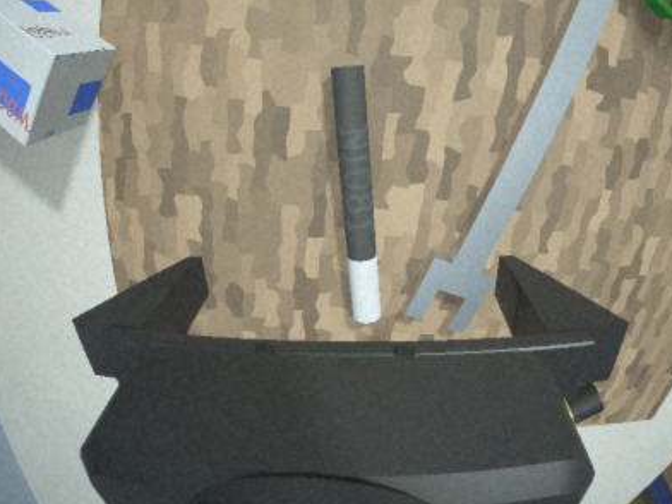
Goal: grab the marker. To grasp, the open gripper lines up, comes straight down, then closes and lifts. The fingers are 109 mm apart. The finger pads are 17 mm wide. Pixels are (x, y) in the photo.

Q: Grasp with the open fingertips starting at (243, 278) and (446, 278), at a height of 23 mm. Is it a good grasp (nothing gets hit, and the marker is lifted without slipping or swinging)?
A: No
